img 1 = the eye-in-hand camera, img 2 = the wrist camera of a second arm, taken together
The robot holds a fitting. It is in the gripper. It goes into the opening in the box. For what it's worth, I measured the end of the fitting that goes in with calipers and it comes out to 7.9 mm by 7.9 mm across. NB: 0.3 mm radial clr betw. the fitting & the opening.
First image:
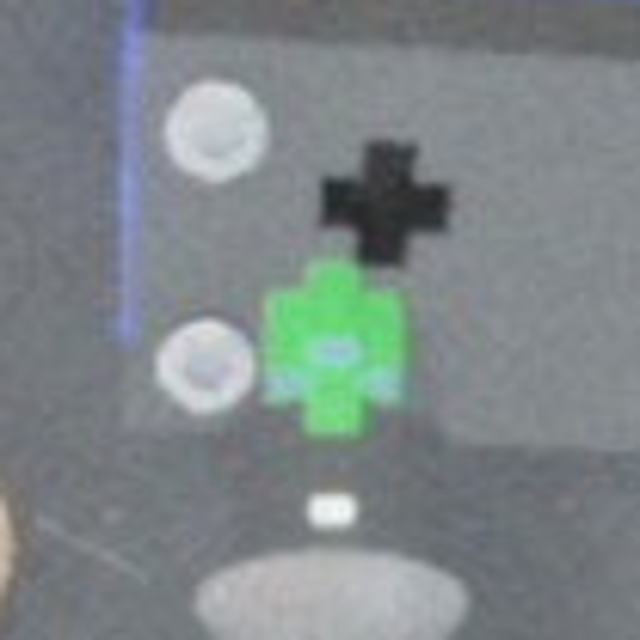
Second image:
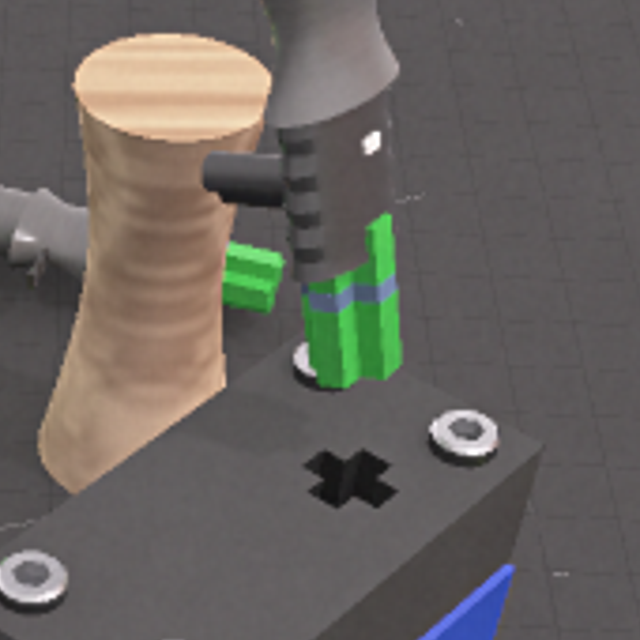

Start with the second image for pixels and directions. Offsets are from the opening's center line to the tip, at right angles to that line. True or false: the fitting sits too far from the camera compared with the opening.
True
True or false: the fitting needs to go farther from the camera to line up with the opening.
False
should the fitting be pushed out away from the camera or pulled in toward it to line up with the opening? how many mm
pulled in toward the camera, 4.9 mm
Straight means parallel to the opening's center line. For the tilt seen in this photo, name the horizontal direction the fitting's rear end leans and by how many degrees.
Left, 15°
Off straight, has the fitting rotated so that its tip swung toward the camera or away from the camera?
Toward the camera
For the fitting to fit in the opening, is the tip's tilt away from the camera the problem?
No
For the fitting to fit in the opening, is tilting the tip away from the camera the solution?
Yes
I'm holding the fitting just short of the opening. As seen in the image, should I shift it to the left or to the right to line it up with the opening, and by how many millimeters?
To the right, 1.6 mm
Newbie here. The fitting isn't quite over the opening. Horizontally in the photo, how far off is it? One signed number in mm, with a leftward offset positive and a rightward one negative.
+1.6 mm
